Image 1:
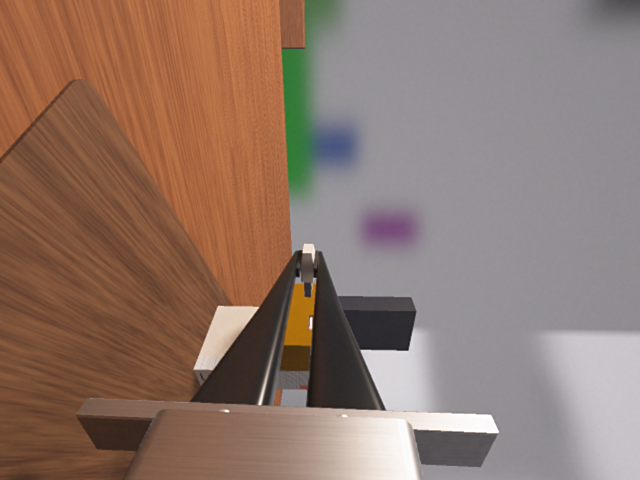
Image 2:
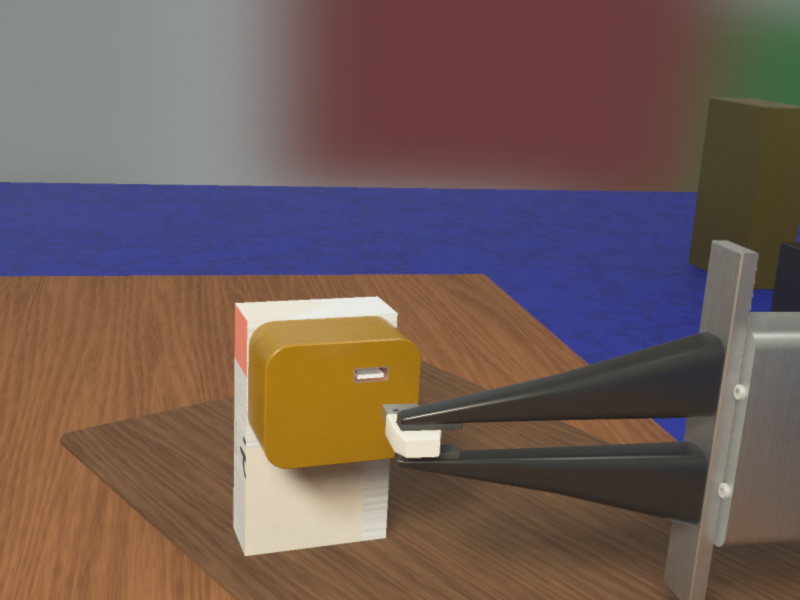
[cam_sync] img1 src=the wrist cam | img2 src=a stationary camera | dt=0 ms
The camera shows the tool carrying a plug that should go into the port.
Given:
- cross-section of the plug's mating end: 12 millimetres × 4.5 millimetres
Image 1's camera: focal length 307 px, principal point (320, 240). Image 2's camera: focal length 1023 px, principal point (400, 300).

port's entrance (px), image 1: (312, 322)
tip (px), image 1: (308, 291)
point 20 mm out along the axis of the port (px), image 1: (311, 302)
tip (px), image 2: (399, 410)
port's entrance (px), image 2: (371, 374)
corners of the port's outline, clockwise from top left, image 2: (355, 369), (388, 367), (387, 379), (354, 382)
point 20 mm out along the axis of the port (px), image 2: (389, 394)
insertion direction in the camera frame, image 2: [-0.33, -0.27, 0.90]
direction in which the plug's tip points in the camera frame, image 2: [-0.22, -0.27, 0.94]
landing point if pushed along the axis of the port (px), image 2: (371, 379)
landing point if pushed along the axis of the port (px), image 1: (309, 322)
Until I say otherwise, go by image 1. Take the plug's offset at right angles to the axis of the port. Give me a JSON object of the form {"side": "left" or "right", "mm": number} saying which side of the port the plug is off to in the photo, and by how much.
{"side": "left", "mm": 1.8}
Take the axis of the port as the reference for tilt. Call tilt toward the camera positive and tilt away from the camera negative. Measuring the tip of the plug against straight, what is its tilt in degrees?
+7°
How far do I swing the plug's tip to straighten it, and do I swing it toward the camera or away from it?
7°, away from the camera
